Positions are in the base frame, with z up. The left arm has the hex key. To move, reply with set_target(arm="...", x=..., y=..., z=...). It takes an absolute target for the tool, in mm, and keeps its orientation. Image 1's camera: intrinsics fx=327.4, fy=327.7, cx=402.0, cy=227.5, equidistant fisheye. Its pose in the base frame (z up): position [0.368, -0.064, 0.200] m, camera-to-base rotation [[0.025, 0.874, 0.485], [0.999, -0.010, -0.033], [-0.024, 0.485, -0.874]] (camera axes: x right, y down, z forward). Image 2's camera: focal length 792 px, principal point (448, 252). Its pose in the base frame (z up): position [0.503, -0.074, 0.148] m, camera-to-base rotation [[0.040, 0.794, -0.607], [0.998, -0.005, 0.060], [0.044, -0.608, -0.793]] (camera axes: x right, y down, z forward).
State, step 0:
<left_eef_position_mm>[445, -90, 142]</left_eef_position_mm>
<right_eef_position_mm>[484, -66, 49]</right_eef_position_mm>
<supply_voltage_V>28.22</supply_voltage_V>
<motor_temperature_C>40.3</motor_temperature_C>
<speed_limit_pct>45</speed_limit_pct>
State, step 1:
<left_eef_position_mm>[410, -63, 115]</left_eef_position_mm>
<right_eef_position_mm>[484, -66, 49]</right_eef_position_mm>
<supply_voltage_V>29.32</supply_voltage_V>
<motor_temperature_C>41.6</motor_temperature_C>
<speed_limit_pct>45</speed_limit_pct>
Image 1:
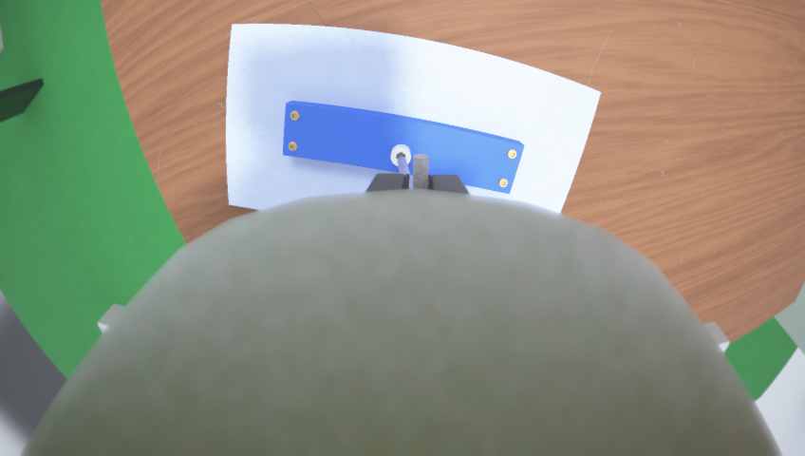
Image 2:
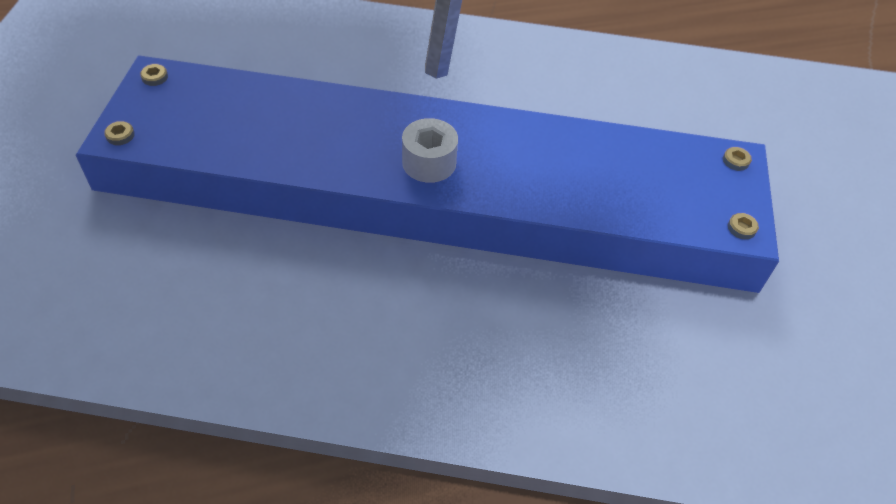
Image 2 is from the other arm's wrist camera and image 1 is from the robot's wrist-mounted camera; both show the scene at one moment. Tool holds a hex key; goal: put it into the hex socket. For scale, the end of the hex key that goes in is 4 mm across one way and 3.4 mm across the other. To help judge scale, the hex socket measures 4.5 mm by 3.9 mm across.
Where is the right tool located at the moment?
[484, -66, 49]

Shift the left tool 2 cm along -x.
set_target(arm="left", x=390, y=-63, z=115)

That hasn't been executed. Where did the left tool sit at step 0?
[445, -90, 142]
